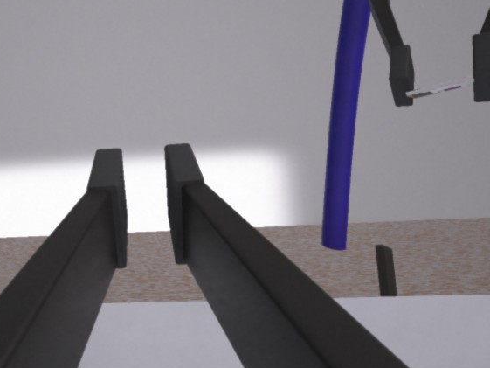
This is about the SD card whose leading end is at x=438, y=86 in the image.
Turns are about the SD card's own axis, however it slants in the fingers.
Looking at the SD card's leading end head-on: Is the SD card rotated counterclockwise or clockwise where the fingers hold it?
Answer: Counterclockwise
